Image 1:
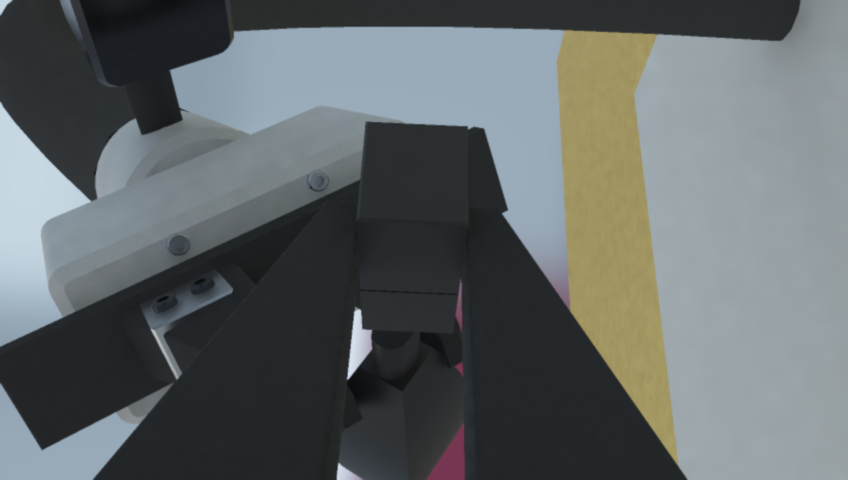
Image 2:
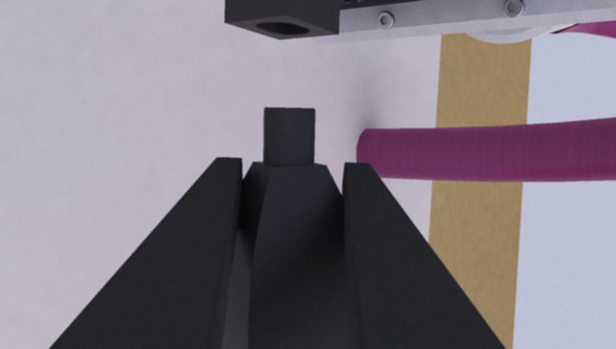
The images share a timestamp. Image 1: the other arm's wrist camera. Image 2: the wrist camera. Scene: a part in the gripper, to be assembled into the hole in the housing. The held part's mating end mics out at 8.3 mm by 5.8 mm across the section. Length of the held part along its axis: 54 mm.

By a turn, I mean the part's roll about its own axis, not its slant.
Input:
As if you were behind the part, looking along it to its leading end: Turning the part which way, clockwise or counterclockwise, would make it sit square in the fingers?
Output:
Counterclockwise
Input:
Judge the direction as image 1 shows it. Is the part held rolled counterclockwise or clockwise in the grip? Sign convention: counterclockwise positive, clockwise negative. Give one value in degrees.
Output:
24.7
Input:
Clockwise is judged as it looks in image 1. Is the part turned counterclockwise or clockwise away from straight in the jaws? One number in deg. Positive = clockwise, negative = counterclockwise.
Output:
-24.7
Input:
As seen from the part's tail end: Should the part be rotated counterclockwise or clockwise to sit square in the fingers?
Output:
Counterclockwise
